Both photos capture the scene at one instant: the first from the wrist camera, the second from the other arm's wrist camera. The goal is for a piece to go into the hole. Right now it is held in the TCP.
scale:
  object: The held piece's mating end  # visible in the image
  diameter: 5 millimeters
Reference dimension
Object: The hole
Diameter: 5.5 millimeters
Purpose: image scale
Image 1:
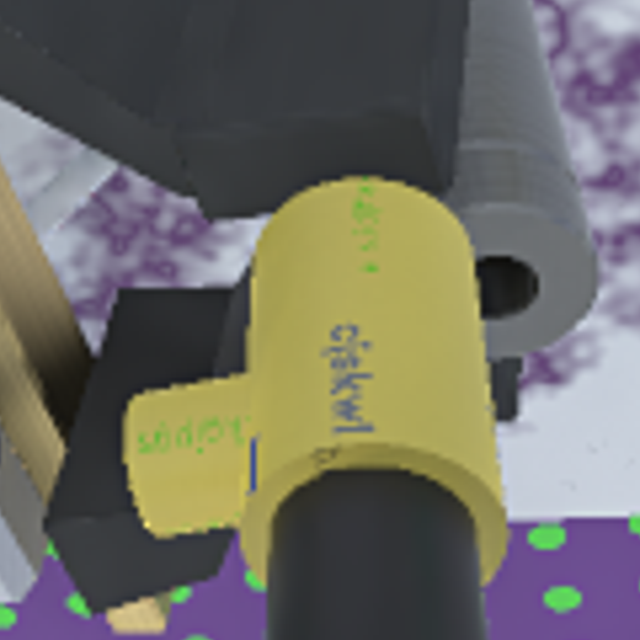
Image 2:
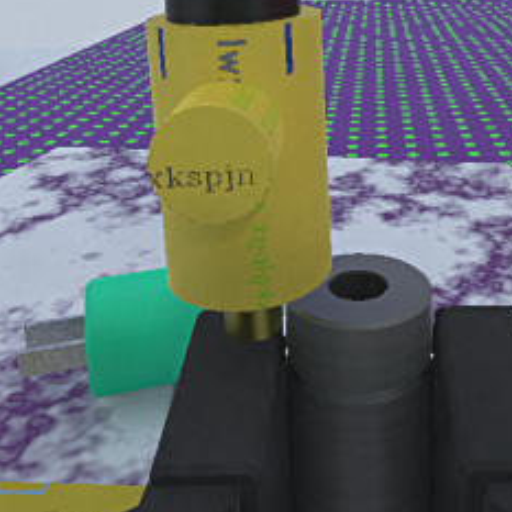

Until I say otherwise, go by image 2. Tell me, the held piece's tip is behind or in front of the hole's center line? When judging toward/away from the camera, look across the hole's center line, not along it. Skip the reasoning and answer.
In front
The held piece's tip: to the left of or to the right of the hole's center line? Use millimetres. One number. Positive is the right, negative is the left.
-9.5
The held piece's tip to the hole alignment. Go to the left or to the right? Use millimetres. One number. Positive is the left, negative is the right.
-9.5
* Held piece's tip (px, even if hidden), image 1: (360, 213)
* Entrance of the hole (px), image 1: (495, 287)
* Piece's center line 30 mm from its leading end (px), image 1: (373, 581)
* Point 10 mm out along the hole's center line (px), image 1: (513, 393)
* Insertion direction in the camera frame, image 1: [0.05, -0.57, 0.82]
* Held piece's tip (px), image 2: (254, 325)
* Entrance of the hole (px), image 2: (358, 284)
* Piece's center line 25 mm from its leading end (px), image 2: (236, 42)
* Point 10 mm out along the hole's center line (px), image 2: (356, 186)
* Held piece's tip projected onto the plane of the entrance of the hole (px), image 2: (254, 327)
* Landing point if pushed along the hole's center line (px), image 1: (360, 211)
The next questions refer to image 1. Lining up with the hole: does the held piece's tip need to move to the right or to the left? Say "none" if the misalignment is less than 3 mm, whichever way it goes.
Right
